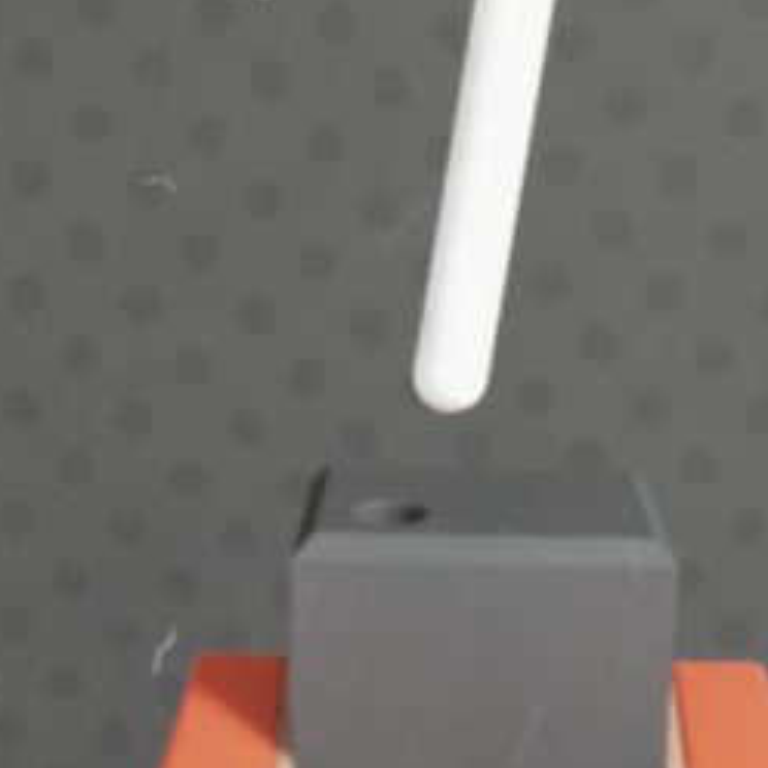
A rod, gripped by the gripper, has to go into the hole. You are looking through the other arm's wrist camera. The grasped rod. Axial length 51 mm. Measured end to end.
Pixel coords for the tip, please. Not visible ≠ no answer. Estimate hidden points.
[444, 409]
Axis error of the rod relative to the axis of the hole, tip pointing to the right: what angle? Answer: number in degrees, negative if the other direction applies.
-9
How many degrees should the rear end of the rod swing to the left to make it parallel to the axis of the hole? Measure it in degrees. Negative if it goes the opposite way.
9
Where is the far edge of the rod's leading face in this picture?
[443, 406]
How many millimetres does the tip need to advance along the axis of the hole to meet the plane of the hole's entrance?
11 mm
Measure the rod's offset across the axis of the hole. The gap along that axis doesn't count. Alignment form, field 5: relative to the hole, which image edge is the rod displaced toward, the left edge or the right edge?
Right edge
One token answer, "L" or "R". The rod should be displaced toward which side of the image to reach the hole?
L
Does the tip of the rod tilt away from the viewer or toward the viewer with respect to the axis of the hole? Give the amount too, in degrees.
6° toward
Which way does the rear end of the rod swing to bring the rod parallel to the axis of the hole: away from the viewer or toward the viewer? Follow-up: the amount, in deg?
6° toward
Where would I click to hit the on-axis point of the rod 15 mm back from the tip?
[483, 177]
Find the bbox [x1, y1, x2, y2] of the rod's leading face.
[428, 405, 459, 412]
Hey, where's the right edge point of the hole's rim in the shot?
[427, 512]
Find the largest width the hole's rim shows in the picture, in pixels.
74
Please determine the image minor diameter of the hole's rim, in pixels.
22
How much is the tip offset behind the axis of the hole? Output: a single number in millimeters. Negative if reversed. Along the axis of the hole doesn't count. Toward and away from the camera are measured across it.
-12
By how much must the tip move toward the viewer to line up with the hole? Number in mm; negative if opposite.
-12
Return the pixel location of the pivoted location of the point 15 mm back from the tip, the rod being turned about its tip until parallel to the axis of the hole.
[448, 175]
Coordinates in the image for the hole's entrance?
[390, 512]
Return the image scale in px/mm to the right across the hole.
13.6
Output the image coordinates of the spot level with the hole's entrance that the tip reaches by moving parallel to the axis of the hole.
[441, 564]
